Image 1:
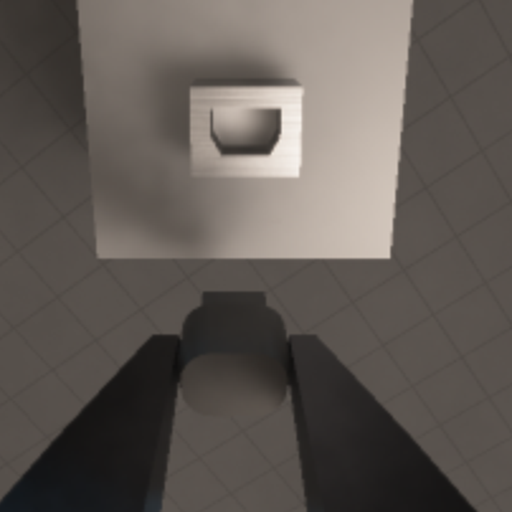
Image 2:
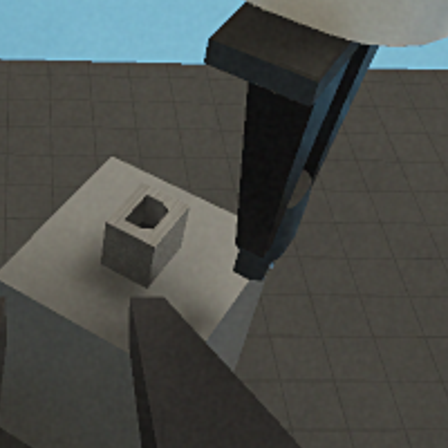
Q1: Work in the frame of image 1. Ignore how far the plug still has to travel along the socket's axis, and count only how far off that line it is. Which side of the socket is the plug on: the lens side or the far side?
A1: the far side
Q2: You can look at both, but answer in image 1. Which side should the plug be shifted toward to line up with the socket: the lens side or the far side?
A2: the lens side
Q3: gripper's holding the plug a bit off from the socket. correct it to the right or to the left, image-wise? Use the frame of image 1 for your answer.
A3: to the right
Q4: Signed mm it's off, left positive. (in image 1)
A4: 3.3 mm
